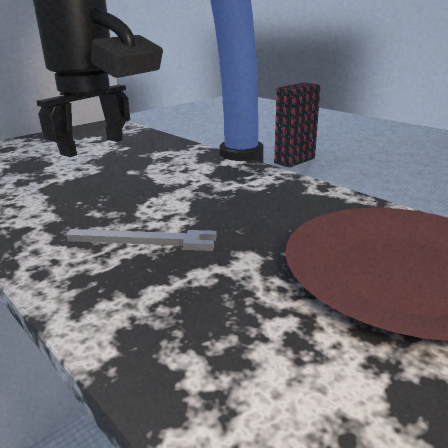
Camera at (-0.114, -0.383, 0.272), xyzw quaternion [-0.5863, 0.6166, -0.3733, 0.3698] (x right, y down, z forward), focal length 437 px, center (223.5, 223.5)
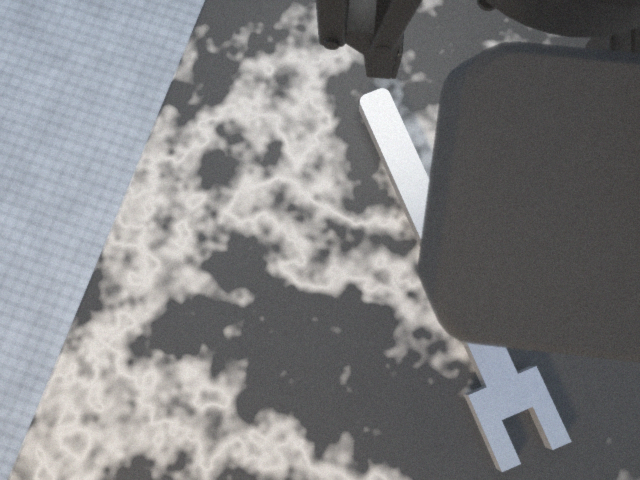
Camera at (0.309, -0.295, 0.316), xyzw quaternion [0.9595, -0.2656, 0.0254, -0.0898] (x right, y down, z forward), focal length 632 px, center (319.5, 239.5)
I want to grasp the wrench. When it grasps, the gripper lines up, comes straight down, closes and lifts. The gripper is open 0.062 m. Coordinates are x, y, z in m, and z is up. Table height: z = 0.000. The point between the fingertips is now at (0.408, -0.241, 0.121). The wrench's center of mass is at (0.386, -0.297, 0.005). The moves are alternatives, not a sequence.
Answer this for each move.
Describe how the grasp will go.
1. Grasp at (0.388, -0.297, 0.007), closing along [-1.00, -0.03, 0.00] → It's held firmly, and lifts cleanly.
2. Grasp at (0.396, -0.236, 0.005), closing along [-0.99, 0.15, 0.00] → It's held firmly, and lifts cleanly.
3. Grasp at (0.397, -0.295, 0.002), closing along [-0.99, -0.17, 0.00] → It's held firmly, and lifts cleanly.
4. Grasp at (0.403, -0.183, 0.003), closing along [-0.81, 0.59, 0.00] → A finger catches its edge, and pushes it aside.
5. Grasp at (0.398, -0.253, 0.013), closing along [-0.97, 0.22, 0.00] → The fingers miss it, and close on air.
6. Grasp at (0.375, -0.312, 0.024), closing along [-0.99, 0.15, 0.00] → The fingers miss it, and close on air.
